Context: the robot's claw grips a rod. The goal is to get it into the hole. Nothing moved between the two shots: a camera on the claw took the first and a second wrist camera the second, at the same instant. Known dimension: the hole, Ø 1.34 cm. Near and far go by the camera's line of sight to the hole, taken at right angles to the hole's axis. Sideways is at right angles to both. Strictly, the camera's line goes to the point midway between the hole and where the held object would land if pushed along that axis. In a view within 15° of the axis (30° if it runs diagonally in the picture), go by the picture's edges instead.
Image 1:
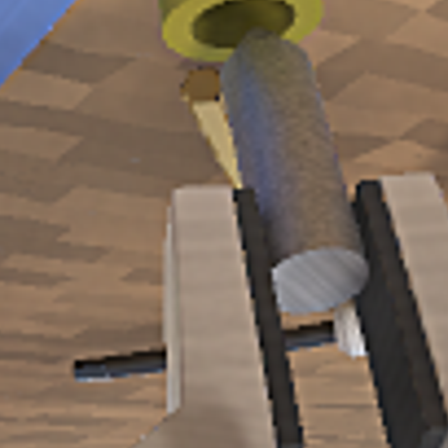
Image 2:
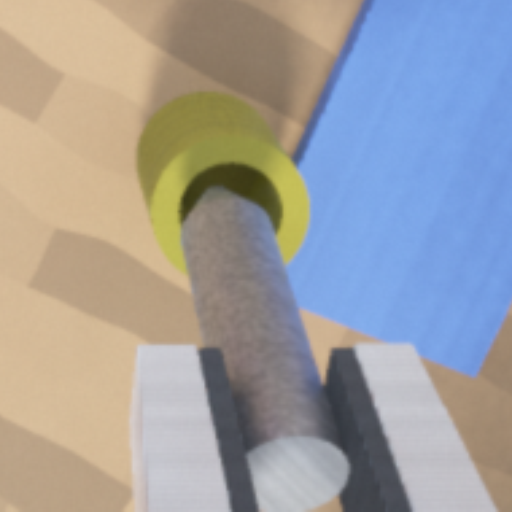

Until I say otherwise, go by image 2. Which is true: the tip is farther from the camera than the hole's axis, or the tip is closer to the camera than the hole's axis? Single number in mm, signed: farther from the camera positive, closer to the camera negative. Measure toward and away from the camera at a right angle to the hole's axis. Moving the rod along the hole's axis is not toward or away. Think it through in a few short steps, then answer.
Image 2: tip at (215, 195), hole at (230, 212)
Image 1: tip at (256, 36), hole at (243, 23)
Let g be the gap along the axis, d the offset away from image 2's camera, and s the offset to the right in image 2
s ≈ -0.8 mm
In image 2 it looks -2.6 mm out along the axis: 0.42 g + 0.91 d + 0.01 s = -2.6
In image 1 it looks 2.0 mm out along the axis: 0.88 g - 0.47 d + 0.1 s = 2.0
Solving: g = 0.7 mm, d = -3.2 mm
Final answer: -3.2
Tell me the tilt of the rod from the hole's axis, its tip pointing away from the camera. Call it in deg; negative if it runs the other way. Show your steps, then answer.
If it were straight, the rod would be seen about 24° from end-on
It's seen about 43° from end-on
Its tail end leans 43 - 24 = 19° farther from the camera, so its tip points closer to the camera
Final answer: -19
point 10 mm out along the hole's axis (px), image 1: (254, 94)
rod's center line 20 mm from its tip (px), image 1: (284, 149)
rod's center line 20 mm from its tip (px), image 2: (248, 318)
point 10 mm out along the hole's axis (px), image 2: (246, 246)
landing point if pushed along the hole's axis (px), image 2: (214, 193)
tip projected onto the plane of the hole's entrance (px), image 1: (256, 32)
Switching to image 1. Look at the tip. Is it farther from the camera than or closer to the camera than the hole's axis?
farther
